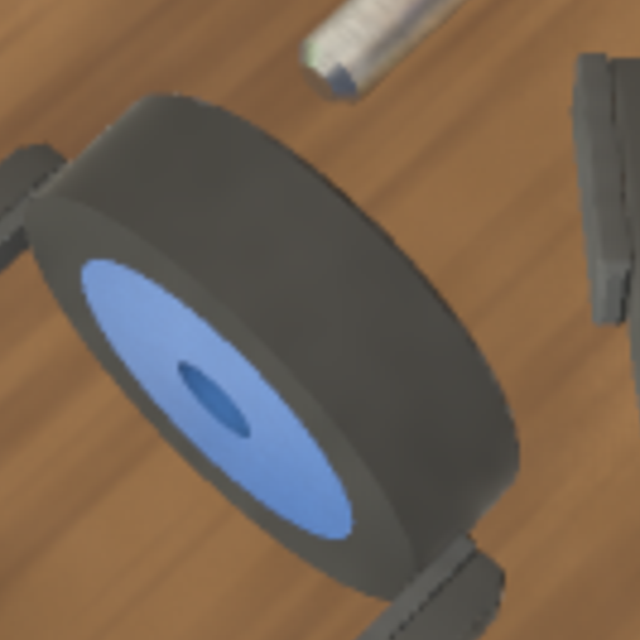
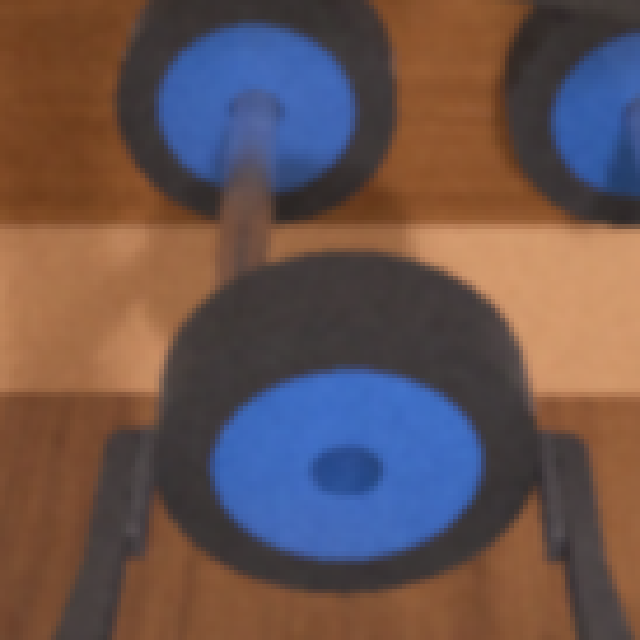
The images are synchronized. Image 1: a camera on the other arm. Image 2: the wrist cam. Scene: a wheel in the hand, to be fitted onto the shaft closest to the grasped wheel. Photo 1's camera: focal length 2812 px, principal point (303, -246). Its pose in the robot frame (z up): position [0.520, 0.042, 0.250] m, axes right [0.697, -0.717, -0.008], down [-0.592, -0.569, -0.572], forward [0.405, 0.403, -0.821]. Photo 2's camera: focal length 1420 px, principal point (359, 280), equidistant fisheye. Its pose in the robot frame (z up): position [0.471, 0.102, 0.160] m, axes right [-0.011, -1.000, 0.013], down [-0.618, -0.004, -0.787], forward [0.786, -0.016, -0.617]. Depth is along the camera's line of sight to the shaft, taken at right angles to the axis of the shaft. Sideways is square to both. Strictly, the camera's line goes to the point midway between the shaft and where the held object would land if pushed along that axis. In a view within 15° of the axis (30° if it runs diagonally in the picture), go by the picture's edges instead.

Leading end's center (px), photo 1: (324, 287)
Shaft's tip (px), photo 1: (317, 83)
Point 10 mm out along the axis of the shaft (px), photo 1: (225, 168)
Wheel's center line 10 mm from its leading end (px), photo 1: (230, 383)
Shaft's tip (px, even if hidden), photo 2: (237, 317)
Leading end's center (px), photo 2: (343, 392)
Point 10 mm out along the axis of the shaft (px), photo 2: (231, 376)
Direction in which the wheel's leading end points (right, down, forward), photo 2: [-0.04, -0.62, 0.79]
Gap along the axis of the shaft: 12 mm
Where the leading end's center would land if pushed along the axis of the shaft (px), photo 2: (343, 321)
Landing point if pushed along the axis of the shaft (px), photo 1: (431, 184)
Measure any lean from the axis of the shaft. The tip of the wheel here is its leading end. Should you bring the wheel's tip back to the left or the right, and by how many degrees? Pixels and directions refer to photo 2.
The right, 2°
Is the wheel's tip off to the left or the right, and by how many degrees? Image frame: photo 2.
The left, 2°
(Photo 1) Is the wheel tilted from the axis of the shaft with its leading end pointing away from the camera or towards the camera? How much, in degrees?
0°
